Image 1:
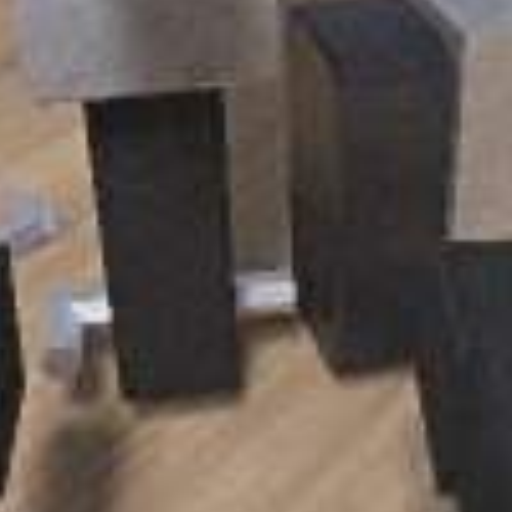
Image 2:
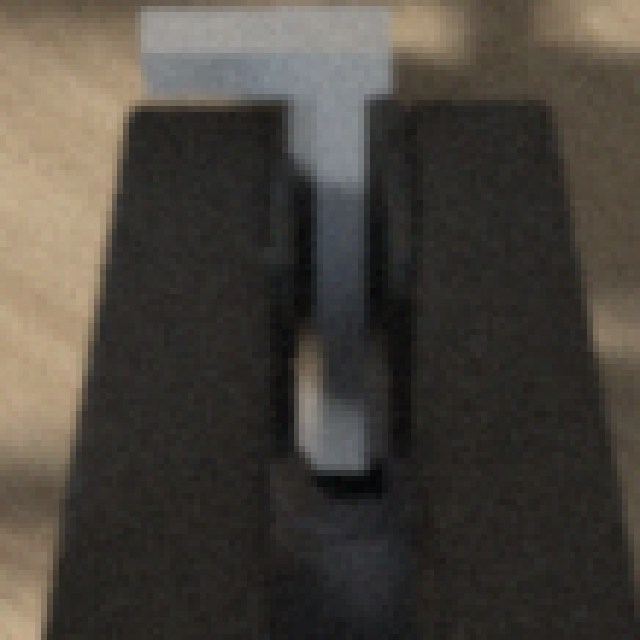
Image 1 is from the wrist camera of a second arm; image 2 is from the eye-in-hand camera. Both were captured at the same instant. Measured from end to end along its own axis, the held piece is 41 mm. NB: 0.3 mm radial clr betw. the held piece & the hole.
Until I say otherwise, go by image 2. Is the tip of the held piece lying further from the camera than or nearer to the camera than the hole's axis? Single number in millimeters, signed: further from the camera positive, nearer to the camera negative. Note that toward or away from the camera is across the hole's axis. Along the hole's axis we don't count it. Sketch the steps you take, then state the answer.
Image 2: tip at [342, 448], hole at [354, 469]
Image 1: tip at [294, 289], hole at [308, 285]
Let g be the gap along the axis, d the offset away from image 2's camera, and s the offset to the right in image 2
s ≈ -0.7 mm
In image 2 it looks 1.8 mm out along the axis: 0.71 g + 0.7 d = 1.8
In image 1 it looks 0.3 mm across the axis (down is positive): 0.88 d - 0.48 s = 0.3
Solving: g = 2.6 mm, d = 0.0 mm
=> 0.0
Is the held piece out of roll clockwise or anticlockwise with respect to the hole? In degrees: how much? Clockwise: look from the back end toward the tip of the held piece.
0°
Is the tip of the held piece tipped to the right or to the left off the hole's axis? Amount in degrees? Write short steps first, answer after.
Tip at [342, 448]
30 mm back along its center line: [340, 139]
If it were straight, that would be at [288, 141]
The difference has a component of 51.7 px to the right
At about 14.3 px/mm, that's 51.7 / 14.3 = 3.6 mm
Its back end leans asin(3.6 / 30) = 7° that way, so its tip points to the left
=> left, 7°
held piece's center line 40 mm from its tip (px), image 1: [43, 315]
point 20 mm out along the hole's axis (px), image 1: [186, 306]
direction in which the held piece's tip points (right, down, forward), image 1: [0.99, -0.10, 0.05]
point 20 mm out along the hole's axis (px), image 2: [321, 279]
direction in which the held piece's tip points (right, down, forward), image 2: [0.01, 0.79, 0.61]
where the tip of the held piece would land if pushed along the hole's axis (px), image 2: [346, 471]
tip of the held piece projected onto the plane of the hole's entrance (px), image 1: [310, 286]
